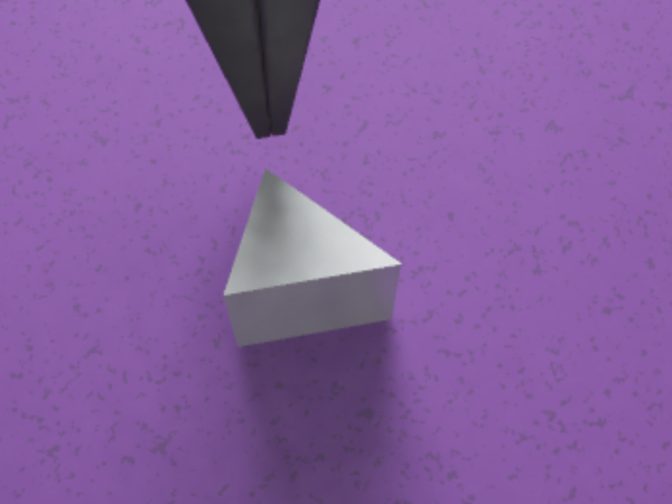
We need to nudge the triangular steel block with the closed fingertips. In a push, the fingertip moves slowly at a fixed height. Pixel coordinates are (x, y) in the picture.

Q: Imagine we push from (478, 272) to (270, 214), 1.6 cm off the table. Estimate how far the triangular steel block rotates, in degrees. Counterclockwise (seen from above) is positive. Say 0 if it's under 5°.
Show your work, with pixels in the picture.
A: In the picture, it goes mostly left.
The center of mass is at (298, 271).
The push's line passes above the center of mass.
Pushing left, above the center of mass, turns it counterclockwise.
Answer: 11
